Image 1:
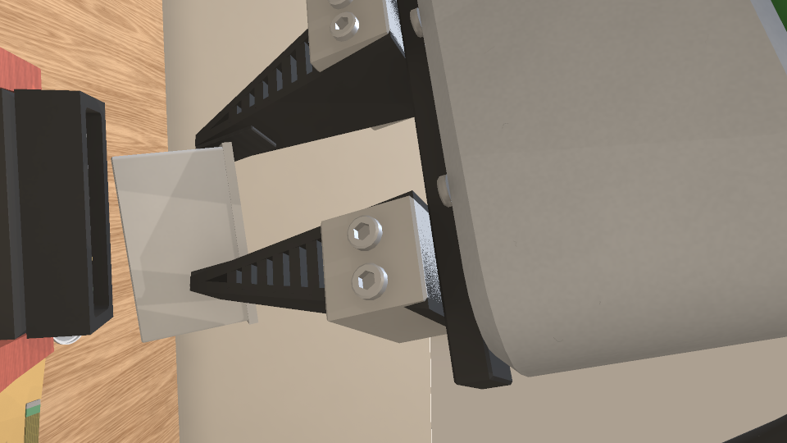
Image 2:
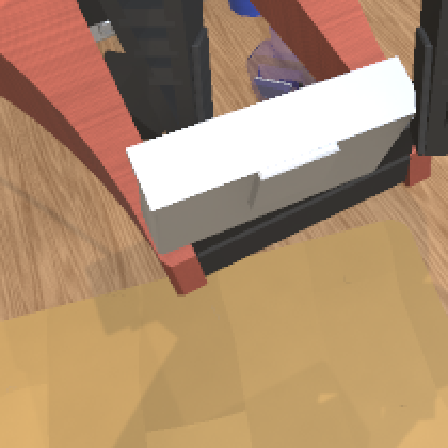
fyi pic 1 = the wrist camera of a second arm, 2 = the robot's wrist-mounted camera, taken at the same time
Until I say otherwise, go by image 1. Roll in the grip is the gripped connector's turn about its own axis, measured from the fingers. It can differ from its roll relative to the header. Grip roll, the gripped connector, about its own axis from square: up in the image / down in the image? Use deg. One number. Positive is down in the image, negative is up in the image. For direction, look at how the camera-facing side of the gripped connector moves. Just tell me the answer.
26

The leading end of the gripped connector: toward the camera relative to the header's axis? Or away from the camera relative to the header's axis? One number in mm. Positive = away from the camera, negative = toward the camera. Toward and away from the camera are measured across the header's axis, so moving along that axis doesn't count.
8.3

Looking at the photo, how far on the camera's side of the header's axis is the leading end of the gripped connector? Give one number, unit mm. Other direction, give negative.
-8.3

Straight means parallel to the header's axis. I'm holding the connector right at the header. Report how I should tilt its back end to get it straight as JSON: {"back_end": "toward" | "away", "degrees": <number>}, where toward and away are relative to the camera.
{"back_end": "toward", "degrees": 11}

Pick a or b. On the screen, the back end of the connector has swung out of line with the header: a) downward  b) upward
b

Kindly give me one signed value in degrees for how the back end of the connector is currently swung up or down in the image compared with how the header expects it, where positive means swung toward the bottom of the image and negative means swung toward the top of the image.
-8°

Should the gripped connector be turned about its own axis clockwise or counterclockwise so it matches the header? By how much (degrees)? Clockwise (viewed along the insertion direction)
counterclockwise, 1°

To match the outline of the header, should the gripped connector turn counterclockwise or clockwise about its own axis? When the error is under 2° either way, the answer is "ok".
ok
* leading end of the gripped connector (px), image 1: [127, 250]
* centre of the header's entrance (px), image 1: [98, 212]
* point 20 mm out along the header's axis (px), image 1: [205, 211]
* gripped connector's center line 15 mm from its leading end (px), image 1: [201, 238]
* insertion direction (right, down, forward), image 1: [-0.98, 0.02, -0.21]
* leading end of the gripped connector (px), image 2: [263, 188]
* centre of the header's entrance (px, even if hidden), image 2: [288, 142]
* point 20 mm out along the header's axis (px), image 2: [282, 74]
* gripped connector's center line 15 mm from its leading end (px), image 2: [275, 153]
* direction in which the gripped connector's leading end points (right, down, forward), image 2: [-0.18, 0.37, 0.91]
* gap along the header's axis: 3.1 mm
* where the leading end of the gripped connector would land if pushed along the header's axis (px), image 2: [264, 197]
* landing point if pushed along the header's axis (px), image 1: [111, 250]

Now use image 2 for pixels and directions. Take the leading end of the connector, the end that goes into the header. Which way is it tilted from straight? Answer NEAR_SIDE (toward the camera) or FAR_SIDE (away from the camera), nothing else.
FAR_SIDE

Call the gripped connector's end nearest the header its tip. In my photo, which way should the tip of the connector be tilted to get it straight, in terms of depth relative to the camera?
Toward the camera

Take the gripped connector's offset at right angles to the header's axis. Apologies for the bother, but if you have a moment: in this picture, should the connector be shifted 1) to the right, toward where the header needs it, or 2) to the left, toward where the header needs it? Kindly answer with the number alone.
1

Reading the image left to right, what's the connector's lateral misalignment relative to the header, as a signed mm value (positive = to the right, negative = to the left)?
-5.1 mm

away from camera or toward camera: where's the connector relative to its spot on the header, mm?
toward camera, 10.1 mm

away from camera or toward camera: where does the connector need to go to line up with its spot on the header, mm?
away from camera, 10.1 mm
